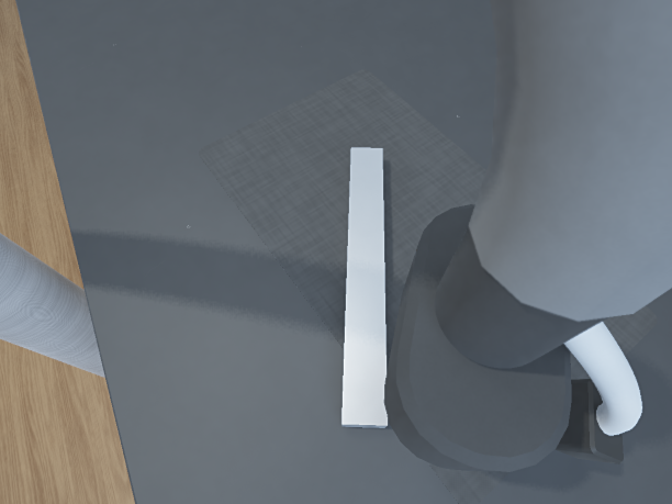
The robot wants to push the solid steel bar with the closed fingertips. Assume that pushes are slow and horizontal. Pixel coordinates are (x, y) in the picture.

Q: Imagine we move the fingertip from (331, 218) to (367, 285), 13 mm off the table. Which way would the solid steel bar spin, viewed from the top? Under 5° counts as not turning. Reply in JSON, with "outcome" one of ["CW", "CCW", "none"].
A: {"outcome": "none"}
